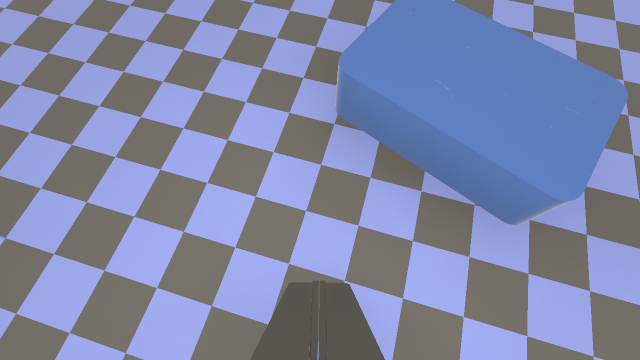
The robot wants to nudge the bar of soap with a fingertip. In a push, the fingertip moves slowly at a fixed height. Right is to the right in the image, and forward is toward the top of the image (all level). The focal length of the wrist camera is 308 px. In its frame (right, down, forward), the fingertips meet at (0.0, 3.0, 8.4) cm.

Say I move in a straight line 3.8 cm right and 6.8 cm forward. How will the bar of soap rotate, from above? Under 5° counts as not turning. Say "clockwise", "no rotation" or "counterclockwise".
clockwise

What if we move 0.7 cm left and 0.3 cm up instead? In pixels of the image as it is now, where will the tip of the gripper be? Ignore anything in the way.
(293, 290)

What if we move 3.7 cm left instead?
(182, 291)
